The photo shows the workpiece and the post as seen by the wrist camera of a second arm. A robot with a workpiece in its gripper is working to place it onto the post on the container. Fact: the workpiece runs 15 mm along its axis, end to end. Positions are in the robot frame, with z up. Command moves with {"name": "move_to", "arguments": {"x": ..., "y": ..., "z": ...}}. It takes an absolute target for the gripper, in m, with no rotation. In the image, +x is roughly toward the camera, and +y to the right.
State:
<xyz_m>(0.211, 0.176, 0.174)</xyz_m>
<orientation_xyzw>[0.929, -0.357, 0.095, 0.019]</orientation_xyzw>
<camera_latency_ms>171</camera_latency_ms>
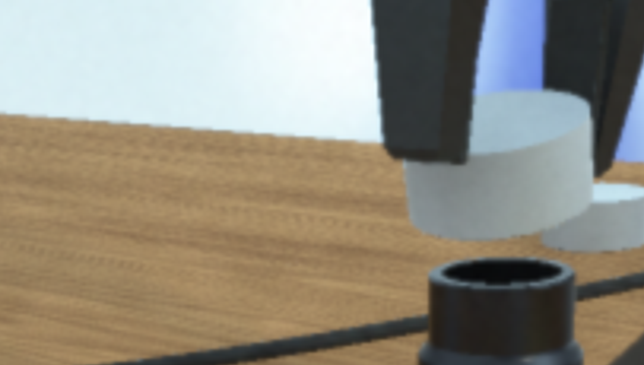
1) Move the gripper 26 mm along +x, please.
{"name": "move_to", "arguments": {"x": 0.237, "y": 0.176, "z": 0.174}}
